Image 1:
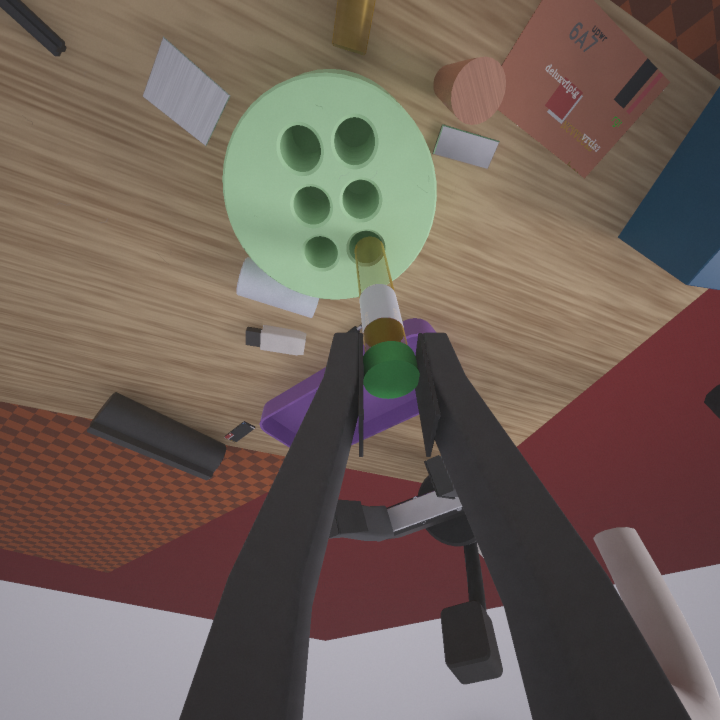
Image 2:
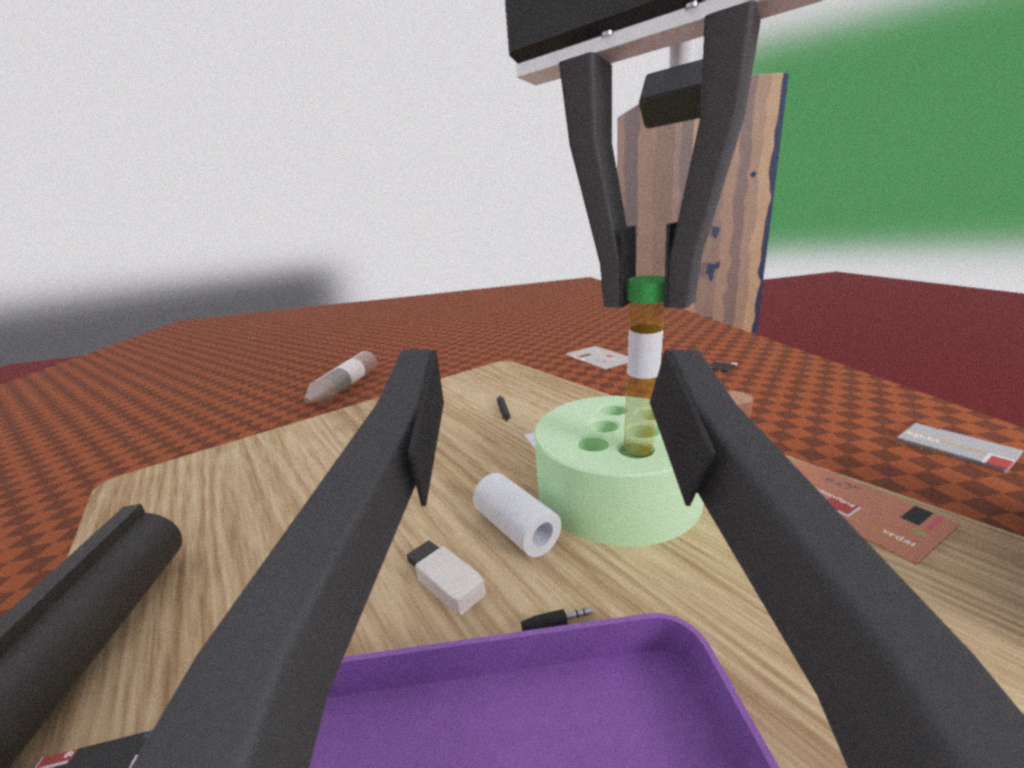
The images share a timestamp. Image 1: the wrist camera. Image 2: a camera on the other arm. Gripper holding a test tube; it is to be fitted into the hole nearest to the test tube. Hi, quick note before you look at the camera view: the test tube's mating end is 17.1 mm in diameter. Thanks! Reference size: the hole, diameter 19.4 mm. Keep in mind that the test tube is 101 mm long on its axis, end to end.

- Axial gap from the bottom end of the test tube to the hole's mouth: 0.6 mm
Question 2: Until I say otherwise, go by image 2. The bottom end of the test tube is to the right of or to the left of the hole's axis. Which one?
Right
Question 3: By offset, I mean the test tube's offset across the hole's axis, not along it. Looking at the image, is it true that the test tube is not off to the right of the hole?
No
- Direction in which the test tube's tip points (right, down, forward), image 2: [0.07, 0.91, 0.41]
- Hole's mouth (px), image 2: (635, 448)
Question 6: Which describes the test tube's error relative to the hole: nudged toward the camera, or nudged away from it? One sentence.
It's nudged toward the camera.
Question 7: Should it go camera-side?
No.
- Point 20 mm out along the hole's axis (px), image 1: (367, 264)
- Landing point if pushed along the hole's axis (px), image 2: (638, 449)
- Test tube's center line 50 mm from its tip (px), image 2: (643, 372)
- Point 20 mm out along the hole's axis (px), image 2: (636, 418)
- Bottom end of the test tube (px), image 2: (638, 449)
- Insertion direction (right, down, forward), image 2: [0.08, 0.93, 0.36]
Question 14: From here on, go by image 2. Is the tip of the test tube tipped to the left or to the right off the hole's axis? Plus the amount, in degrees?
Left, 2 degrees
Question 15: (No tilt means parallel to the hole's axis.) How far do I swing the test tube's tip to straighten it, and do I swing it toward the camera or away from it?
3°, toward the camera
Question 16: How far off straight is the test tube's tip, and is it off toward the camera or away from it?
3°, away from the camera
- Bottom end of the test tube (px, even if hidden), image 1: (369, 250)
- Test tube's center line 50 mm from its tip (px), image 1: (377, 299)
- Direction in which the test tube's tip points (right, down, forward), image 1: [-0.06, -0.70, 0.72]
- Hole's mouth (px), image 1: (365, 248)
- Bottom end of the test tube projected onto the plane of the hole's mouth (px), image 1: (369, 249)
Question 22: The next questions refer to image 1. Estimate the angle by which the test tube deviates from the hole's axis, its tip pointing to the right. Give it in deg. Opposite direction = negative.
-2
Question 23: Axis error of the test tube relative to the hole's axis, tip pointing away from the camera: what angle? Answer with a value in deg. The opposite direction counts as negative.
-2
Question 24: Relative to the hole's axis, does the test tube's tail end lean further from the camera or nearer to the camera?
Further
